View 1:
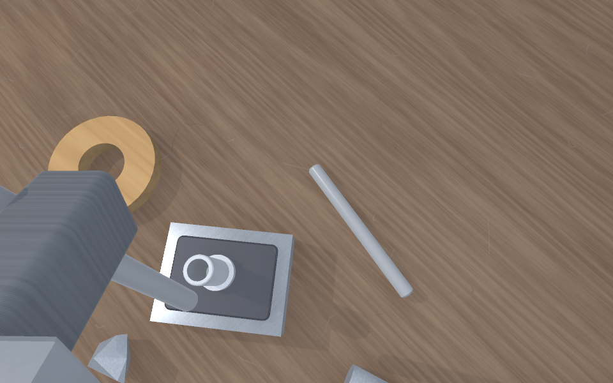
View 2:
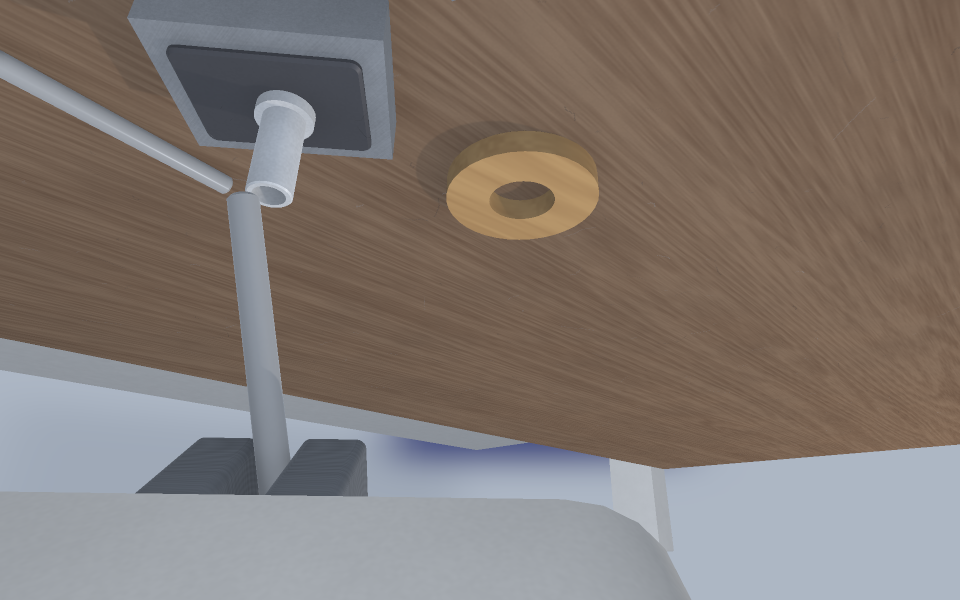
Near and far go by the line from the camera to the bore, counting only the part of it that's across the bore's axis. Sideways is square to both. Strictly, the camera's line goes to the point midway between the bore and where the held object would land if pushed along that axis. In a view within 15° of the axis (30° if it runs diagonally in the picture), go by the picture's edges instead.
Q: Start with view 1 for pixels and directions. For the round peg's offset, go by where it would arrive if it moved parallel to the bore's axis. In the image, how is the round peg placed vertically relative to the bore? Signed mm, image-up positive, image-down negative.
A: -10.6 mm
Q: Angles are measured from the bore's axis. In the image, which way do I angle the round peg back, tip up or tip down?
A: Tip up
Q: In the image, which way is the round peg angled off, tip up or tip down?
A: Tip down
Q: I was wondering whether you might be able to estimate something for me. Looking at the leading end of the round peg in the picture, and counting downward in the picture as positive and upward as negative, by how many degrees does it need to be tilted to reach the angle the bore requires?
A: -15°
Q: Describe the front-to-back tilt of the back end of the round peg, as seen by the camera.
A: Leaning away from the camera
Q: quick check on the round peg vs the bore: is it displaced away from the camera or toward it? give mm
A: toward the camera, 0.8 mm
